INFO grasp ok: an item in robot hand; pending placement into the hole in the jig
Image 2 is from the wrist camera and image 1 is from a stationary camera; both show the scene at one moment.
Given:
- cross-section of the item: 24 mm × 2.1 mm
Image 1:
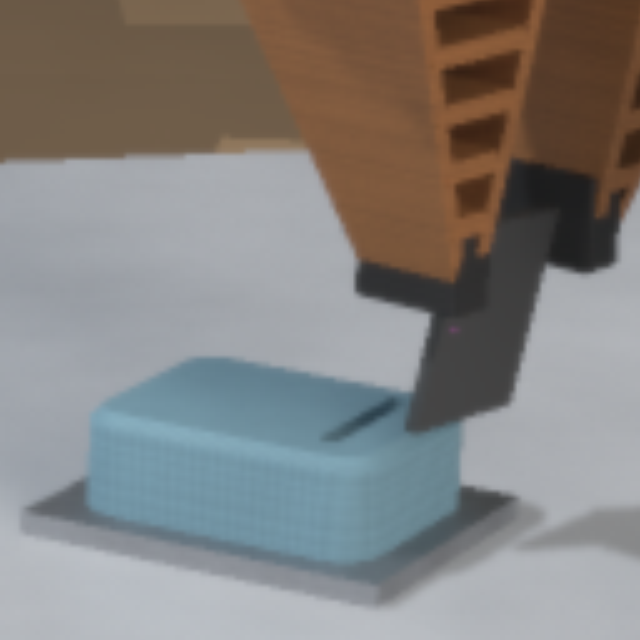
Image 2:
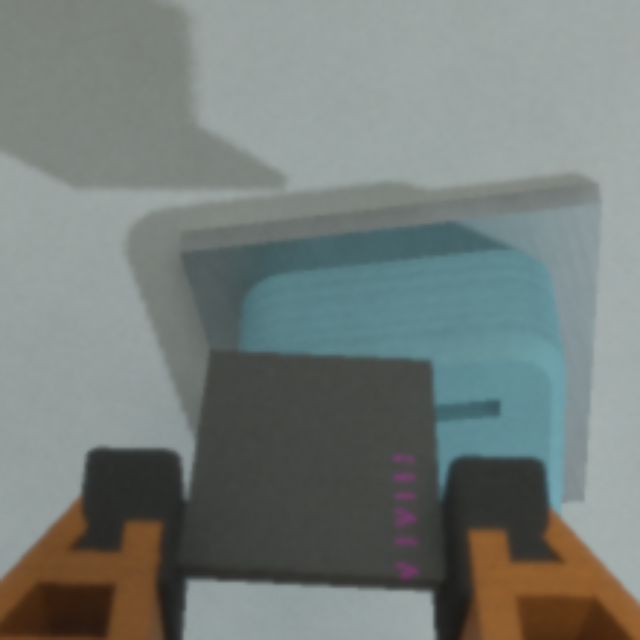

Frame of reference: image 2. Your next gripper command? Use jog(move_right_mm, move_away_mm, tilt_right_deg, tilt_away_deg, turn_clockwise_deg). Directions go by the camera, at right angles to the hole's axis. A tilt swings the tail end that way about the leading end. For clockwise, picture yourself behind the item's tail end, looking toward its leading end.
jog(7.7, 11.0, 1, 11, -10)
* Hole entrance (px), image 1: [365, 419]
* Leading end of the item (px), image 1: [457, 417]
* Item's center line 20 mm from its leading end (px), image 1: [488, 292]
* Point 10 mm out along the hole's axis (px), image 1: [368, 353]
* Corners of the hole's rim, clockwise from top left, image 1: [316, 439], [393, 396], [412, 400], [335, 442]
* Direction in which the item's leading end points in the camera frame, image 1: [-0.22, 0.93, 0.31]
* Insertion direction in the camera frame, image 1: [-0.05, 0.97, 0.23]
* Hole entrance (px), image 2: [390, 417]
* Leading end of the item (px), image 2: [320, 361]
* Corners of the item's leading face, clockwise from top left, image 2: [210, 348], [432, 358], [430, 373], [210, 363]
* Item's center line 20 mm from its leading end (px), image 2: [314, 487]
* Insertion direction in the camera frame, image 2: [0.03, -0.82, 0.58]
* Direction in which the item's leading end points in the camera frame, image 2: [0.06, -0.69, 0.72]
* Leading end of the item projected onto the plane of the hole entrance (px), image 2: [320, 356]
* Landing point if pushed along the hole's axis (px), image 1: [457, 422]
